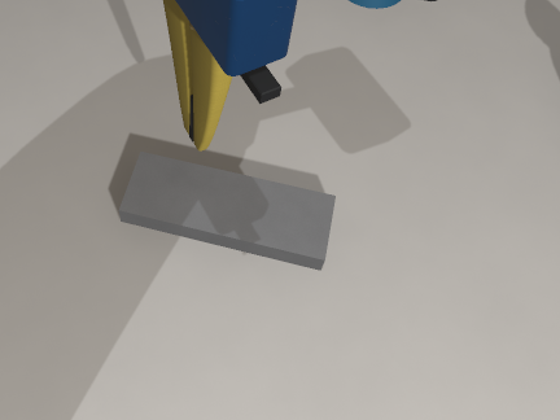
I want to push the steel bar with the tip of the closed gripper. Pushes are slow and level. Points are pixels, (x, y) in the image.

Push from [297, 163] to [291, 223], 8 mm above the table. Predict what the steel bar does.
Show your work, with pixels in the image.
In the image, it goes mostly down.
The center of mass is at [227, 208].
The push's line passes right of the center of mass.
Pushing down, right of the center of mass, turns it clockwise.
Answer: It slides, and turns clockwise by about 25° (seen from above).
